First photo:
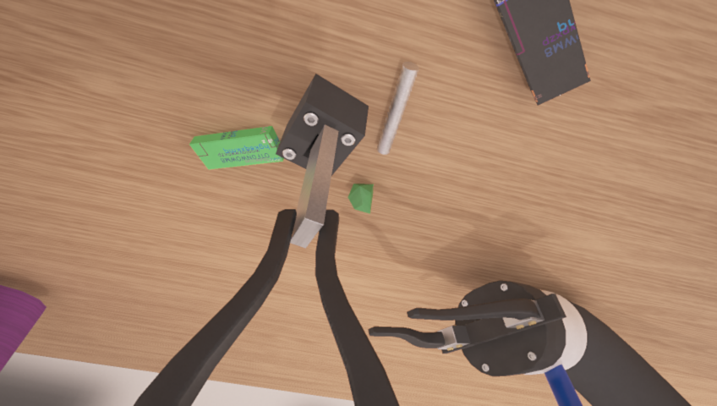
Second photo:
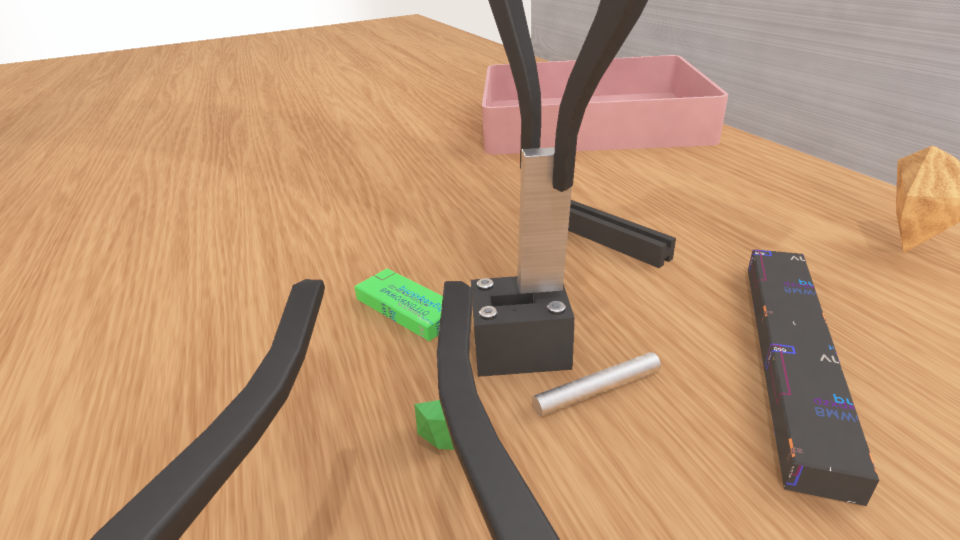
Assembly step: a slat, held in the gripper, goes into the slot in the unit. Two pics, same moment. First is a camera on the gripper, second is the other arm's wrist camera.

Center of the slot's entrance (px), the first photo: (316, 149)
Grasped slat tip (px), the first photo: (324, 140)
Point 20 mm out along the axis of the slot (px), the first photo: (308, 179)
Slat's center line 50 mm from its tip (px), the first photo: (306, 228)
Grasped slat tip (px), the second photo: (539, 287)
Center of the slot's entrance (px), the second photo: (512, 298)
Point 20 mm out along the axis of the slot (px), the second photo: (511, 251)
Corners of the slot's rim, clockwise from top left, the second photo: (490, 294), (532, 291), (535, 302), (491, 305)
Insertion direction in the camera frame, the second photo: [0.06, 0.85, 0.53]
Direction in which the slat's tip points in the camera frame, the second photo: [0.02, 0.84, 0.54]
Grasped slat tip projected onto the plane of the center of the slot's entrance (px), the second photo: (539, 296)
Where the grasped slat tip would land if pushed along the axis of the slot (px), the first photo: (325, 135)

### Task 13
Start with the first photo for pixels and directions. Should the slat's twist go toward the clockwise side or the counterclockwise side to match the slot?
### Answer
clockwise

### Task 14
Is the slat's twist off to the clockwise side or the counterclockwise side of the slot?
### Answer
counterclockwise

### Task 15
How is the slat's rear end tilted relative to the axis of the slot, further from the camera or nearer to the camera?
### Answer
Nearer

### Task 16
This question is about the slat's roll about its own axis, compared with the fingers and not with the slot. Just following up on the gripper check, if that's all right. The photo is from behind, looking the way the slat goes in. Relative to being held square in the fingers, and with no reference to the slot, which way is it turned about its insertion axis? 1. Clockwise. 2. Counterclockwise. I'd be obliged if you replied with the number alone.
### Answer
1

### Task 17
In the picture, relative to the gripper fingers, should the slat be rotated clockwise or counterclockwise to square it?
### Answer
It should be rotated counterclockwise.

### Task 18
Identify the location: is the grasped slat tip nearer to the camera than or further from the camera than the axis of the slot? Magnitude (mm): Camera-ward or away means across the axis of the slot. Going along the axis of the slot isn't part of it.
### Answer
Nearer, 9.8 mm

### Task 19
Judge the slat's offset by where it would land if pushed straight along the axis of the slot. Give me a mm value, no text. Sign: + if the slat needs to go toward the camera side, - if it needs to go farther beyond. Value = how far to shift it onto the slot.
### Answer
-9.8

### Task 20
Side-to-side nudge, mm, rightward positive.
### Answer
-2.6 mm

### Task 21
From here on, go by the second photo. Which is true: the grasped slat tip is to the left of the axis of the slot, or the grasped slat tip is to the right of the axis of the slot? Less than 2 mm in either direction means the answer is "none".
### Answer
Right

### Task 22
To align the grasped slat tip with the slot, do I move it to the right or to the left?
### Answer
Left
